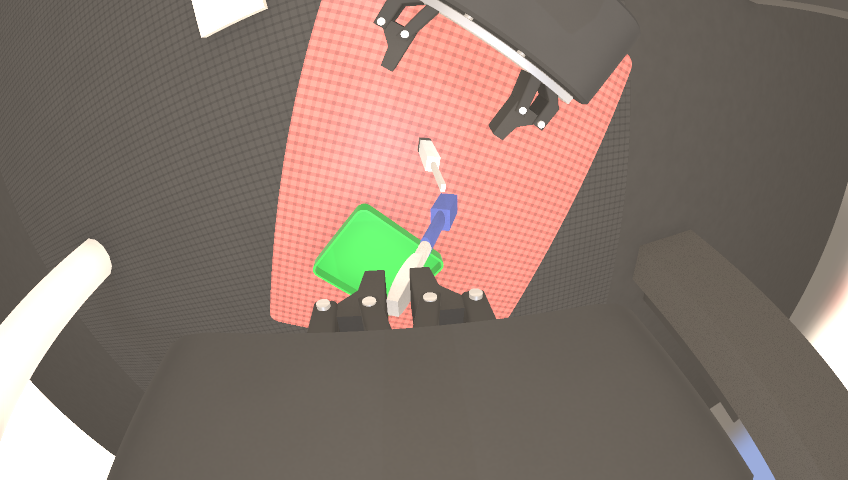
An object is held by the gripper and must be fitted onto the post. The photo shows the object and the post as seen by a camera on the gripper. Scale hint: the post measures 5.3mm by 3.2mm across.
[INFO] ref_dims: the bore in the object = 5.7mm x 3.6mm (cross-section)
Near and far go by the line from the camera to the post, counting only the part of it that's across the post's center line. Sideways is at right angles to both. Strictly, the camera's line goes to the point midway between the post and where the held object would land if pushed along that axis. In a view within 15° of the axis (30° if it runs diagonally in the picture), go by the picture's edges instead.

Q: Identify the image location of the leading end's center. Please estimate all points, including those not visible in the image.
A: [448, 203]

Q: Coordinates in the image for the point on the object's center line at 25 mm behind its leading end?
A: [439, 220]

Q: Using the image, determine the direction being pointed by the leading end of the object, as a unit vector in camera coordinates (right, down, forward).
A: [0.27, -0.46, 0.85]

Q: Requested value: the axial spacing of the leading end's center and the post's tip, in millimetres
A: 23

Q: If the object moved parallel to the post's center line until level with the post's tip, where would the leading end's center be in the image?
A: [443, 189]

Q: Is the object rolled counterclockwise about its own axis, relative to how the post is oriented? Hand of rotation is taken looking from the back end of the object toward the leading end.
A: Yes

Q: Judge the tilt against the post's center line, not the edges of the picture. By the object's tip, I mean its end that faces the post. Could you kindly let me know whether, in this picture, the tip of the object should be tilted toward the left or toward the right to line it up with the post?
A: The tip should be tilted toward the left.

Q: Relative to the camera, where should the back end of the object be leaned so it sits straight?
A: Away from the camera

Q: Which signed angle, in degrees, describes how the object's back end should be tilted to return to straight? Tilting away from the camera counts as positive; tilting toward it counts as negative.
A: +11°
